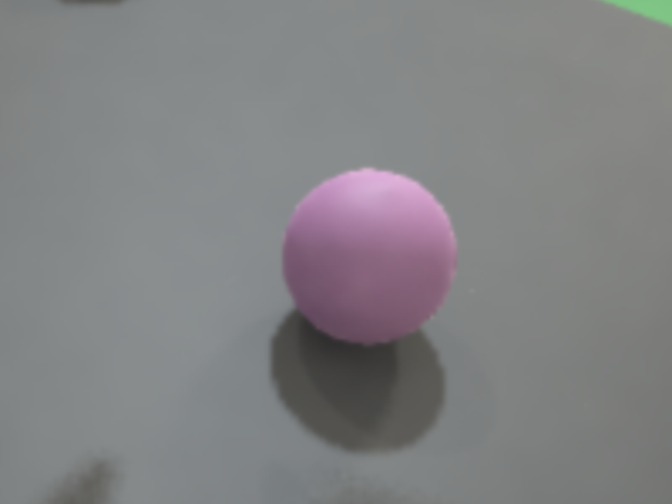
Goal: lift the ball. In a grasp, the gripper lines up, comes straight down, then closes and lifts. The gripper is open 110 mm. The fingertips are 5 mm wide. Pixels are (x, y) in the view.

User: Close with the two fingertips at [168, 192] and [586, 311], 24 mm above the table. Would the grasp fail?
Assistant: No
